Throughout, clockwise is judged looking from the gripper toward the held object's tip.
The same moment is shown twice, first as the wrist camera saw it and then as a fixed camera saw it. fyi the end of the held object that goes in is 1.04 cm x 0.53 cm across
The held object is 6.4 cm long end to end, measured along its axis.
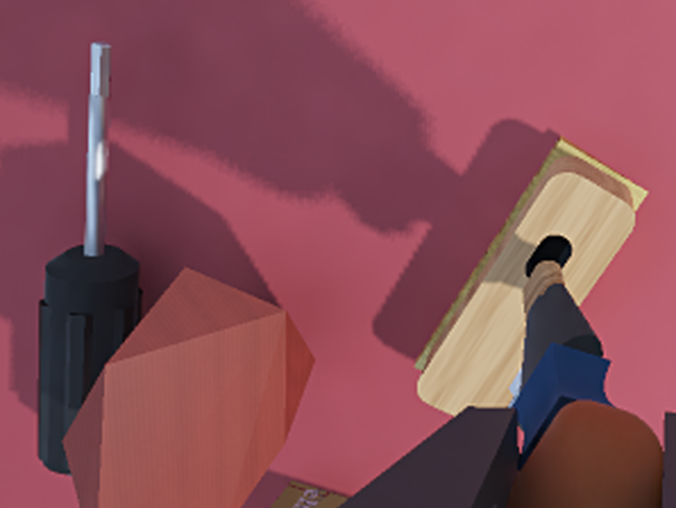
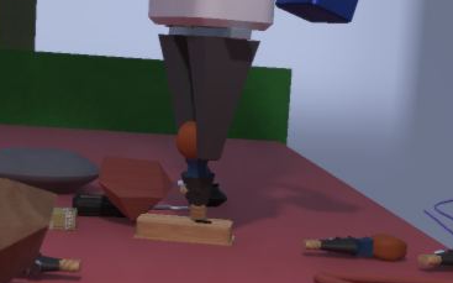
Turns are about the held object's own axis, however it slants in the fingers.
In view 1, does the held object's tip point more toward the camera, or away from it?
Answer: Away

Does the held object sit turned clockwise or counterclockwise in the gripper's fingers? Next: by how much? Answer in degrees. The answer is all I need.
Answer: Clockwise, 30°
